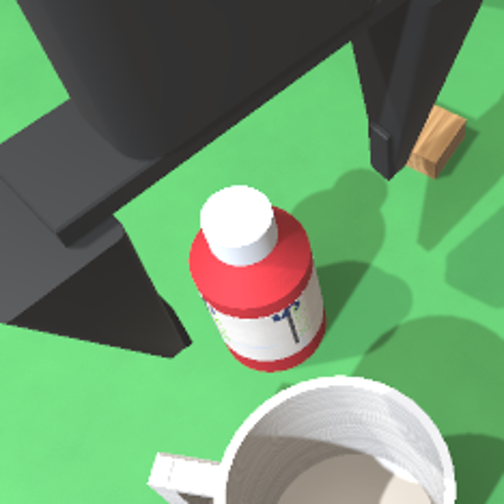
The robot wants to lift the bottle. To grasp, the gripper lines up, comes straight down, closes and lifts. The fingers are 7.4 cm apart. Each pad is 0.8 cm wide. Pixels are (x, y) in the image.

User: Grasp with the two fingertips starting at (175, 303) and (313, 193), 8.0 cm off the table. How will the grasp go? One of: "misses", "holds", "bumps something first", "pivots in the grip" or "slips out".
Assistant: holds
